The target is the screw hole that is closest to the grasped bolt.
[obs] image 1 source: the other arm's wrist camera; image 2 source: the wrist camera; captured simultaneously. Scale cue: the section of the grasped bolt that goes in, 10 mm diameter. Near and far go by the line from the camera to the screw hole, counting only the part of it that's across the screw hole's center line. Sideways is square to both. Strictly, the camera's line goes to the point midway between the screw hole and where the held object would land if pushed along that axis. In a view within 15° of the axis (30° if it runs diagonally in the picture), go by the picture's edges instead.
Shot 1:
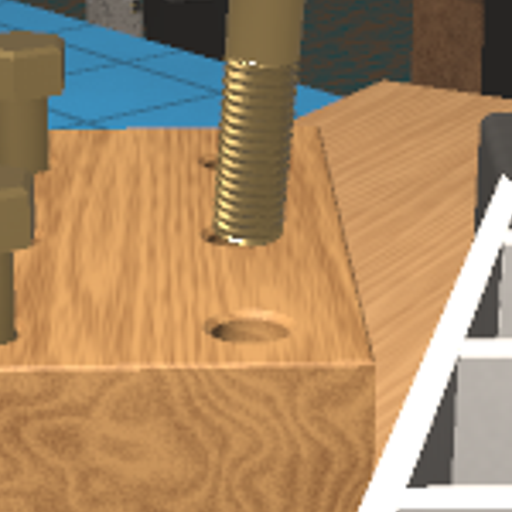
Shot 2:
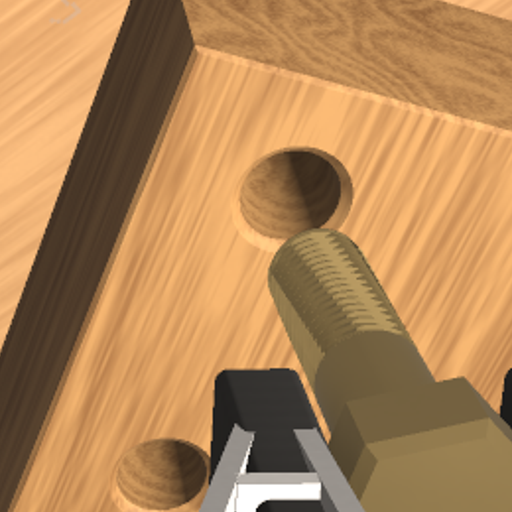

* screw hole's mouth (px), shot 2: (292, 201)
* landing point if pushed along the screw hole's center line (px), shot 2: (293, 202)
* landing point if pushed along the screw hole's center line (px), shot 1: (248, 325)
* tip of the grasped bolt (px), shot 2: (316, 272)
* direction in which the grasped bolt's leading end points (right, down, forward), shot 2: [0.00, -0.46, 0.89]

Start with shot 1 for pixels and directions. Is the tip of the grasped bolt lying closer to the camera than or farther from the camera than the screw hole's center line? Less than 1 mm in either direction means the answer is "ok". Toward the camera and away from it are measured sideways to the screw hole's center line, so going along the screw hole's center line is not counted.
ok
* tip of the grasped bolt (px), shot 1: (247, 230)

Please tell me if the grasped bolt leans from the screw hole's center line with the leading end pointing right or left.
left

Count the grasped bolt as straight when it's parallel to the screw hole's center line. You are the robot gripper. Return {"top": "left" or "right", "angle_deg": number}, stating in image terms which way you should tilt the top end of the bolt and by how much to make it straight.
{"top": "left", "angle_deg": 4}
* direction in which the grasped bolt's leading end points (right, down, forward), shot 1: [-0.06, 0.87, 0.49]
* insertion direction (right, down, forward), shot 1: [0.01, 0.95, 0.33]

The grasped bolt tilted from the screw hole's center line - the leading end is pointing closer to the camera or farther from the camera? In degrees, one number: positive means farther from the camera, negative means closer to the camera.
10

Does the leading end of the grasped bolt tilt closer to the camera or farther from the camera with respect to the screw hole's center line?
farther
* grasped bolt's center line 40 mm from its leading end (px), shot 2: (403, 449)
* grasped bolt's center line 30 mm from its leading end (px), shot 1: (264, 27)
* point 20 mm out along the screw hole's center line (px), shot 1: (249, 187)
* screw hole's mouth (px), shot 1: (249, 326)

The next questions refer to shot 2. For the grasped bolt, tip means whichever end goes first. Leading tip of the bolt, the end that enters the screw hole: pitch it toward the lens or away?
Toward the lens

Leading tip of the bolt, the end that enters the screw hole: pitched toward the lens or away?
Away
